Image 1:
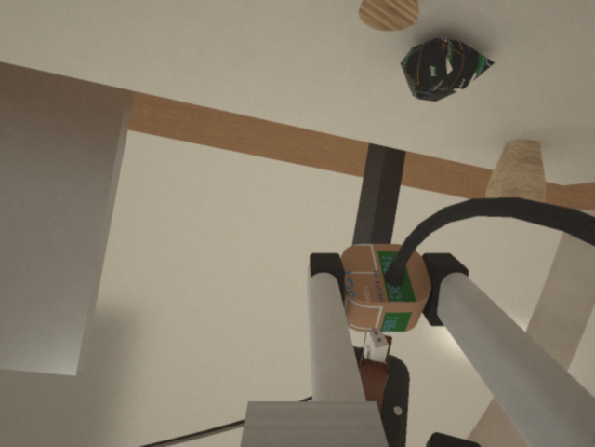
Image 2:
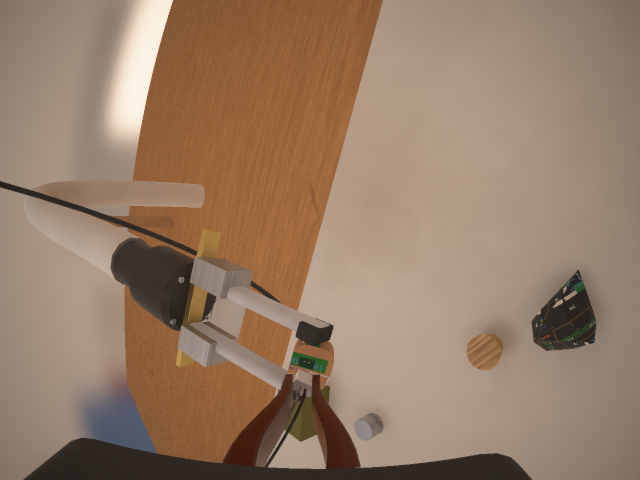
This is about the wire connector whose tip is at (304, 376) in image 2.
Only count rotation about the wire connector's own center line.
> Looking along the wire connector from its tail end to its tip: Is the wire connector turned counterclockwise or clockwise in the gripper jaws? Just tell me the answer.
Clockwise

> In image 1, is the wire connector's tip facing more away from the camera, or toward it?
Toward
